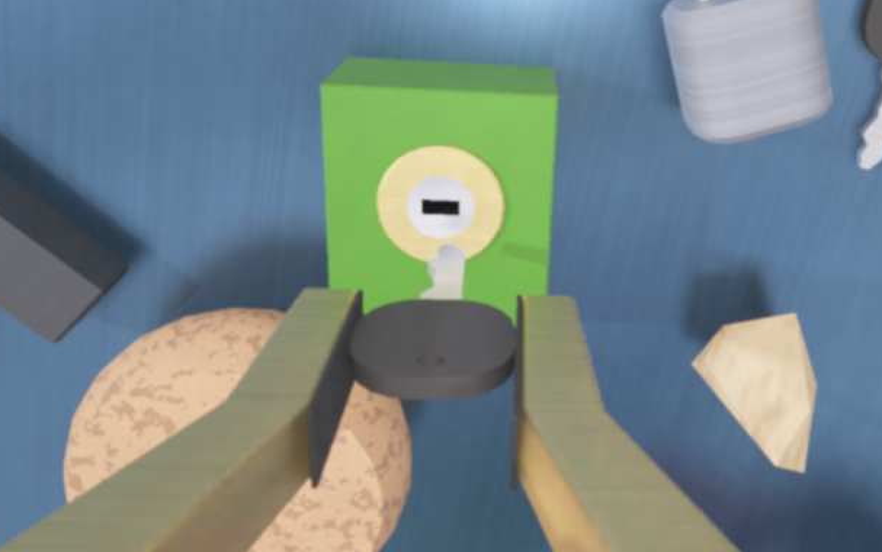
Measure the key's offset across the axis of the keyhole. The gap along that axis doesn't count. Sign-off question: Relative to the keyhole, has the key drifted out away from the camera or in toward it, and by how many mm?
Out away from the camera, 5.3 mm
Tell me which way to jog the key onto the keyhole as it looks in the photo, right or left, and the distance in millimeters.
Left, 2.9 millimeters
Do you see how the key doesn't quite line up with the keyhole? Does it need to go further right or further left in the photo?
It needs to go further left.
